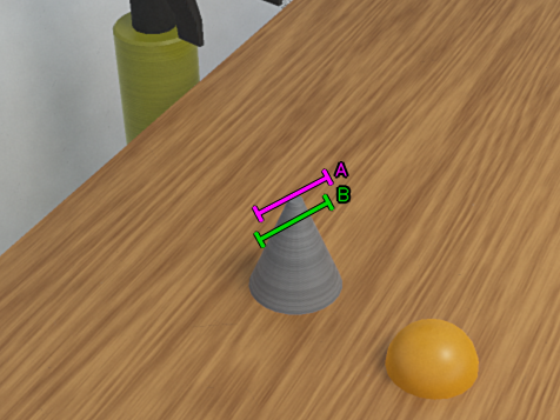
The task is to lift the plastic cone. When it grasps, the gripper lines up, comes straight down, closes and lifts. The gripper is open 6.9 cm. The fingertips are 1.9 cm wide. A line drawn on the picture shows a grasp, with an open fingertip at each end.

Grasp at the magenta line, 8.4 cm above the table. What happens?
The fingers miss it, and close on air.
